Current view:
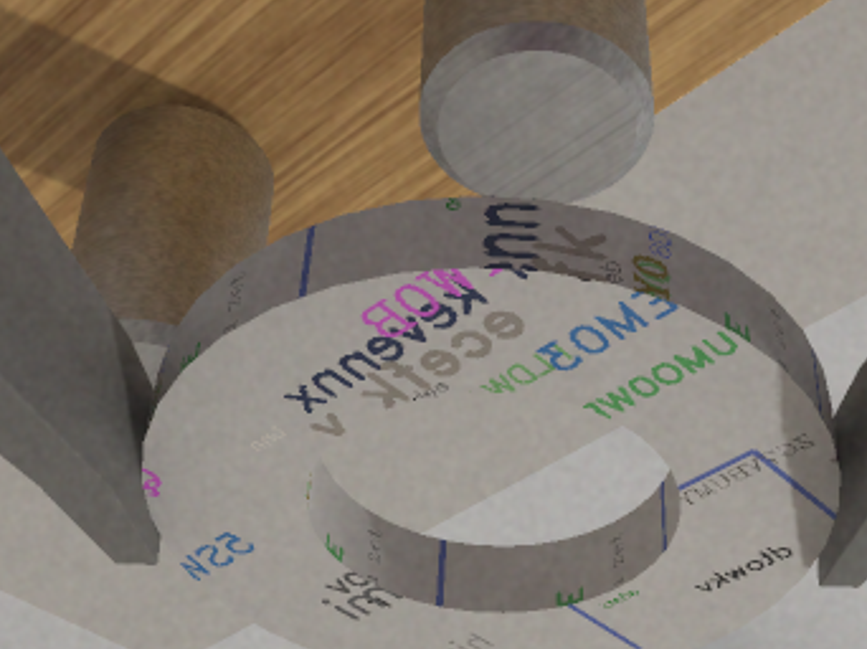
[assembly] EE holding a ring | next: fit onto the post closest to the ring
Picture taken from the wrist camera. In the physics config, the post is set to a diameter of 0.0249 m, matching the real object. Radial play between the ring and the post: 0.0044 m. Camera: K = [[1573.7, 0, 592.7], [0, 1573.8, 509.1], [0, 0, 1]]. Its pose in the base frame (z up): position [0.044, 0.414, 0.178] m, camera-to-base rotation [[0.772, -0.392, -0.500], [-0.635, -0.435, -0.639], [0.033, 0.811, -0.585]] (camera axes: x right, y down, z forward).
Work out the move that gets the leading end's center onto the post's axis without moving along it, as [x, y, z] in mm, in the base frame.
[6.6, 1.1, 0.0]
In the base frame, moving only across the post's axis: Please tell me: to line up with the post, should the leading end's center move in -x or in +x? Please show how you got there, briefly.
Move right ≈ 4.2 mm, along [0.75, -0.66, 0.00]
Move away from the camera ≈ -5.2 mm, along [-0.66, -0.75, 0.00]
x: 4.2 × 0.75 + -5.2 × -0.66 = 6.6 mm
Answer: +x
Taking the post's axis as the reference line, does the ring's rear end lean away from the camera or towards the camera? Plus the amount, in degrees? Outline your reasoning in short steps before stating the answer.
Leading end at (497, 443)
10 mm back along its center line: (493, 530)
If it were straight, that would be at (496, 530)
The difference has a component of 0.3 px towards the camera
At about 6.39 px/mm, that's 0.3 / 6.39 = 0.0 mm
Its rear end leans asin(0.0 / 10) = 0° that way
Answer: 0°
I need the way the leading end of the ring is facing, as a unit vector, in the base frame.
[0.02, -0.02, -1.00]
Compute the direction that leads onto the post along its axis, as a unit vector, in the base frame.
[0.00, 0.00, -1.00]
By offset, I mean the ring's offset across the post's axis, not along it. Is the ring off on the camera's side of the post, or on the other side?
the other side
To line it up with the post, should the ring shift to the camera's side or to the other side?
the camera's side
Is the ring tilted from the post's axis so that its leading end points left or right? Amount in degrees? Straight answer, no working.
right, 1°
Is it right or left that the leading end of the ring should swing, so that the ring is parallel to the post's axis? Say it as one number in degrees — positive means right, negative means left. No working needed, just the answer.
-1
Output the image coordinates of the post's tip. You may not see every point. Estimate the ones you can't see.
(537, 132)
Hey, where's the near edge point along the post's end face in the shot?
(537, 50)
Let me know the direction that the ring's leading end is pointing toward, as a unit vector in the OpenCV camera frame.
[-0.01, -0.81, 0.59]
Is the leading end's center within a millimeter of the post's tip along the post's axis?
no
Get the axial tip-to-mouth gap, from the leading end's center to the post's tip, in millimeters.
37.5 mm
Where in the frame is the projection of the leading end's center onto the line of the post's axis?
(542, 407)
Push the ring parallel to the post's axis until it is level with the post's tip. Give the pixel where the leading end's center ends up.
(498, 169)
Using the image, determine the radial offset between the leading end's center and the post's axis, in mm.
6.7 mm
